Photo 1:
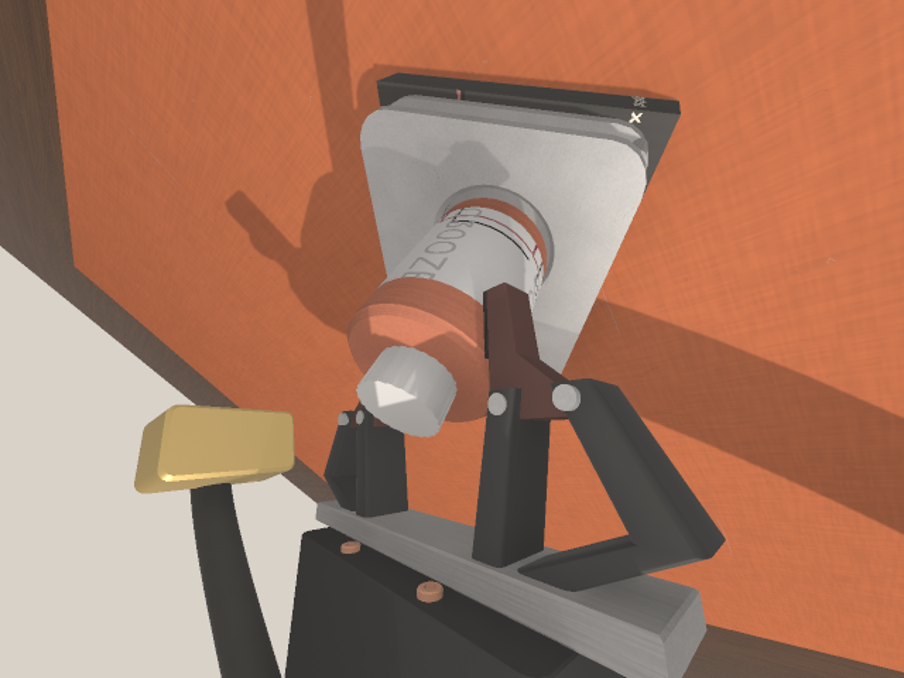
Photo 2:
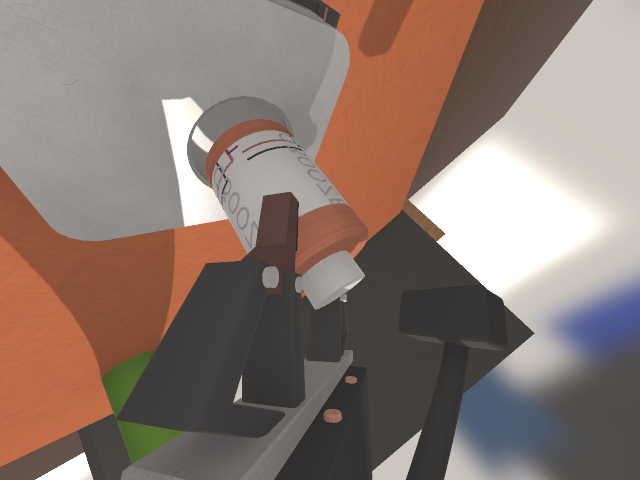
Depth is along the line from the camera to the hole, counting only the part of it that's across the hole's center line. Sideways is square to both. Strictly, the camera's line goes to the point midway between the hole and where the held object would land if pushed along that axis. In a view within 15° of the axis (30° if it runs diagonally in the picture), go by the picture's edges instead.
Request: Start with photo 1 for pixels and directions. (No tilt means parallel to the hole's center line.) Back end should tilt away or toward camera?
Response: away
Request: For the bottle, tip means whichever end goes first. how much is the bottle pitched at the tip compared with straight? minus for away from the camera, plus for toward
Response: -3°
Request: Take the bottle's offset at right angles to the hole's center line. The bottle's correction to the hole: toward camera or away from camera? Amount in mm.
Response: Away from camera, 2.0 mm.
